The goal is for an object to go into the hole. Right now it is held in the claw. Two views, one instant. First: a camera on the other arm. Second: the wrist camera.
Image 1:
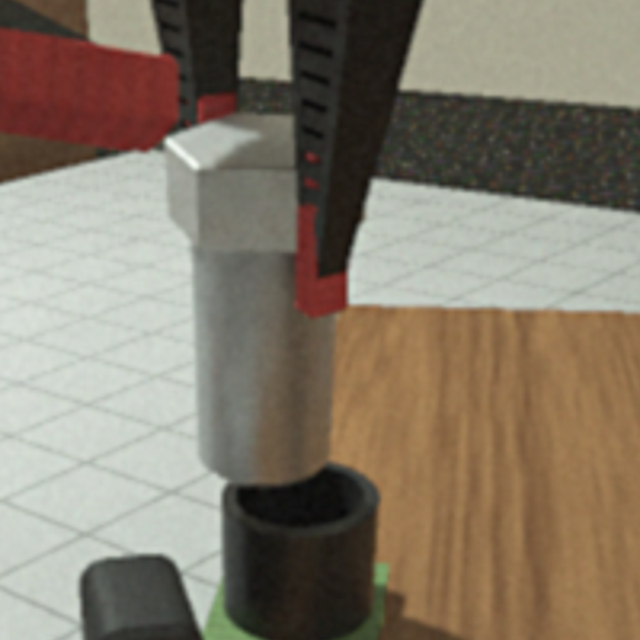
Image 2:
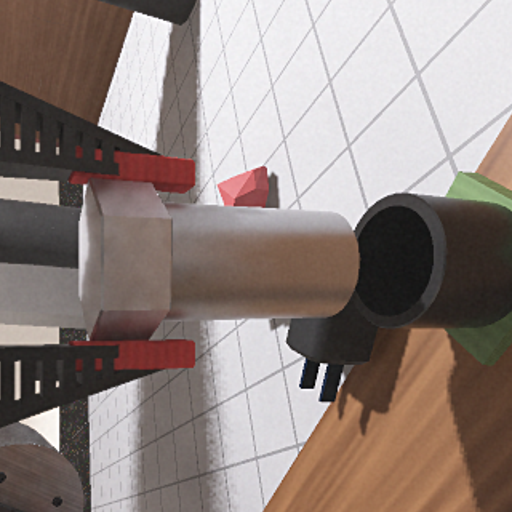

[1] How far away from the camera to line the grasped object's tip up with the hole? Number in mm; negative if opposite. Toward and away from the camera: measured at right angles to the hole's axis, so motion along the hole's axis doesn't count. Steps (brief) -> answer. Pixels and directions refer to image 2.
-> Image 2: tip at (330, 265), hole at (388, 261)
Image 1: tip at (263, 458), hole at (299, 494)
Let g be the gap along the axis, d the offset away from image 2's camera, and s the offset downward in image 2
s ≈ 1.6 mm
In image 2 it looks 14.8 mm out along the axis: 0.74 g + 0.67 d - 0.01 s = 14.8
In image 1 it looks 7.8 mm out along the axis: 0.87 g - 0.18 d - 0.45 s = 7.8
Solving: g = 11.7 mm, d = 9.2 mm
=> -9.2
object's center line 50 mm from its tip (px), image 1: (265, 228)
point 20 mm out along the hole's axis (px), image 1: (301, 412)
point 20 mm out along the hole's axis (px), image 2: (325, 258)
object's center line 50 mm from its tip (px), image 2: (156, 262)
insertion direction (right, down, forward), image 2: [0.94, 0.00, 0.33]
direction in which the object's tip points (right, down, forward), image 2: [0.95, -0.02, 0.32]
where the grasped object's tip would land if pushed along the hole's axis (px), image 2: (364, 266)
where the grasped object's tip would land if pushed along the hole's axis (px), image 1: (263, 505)
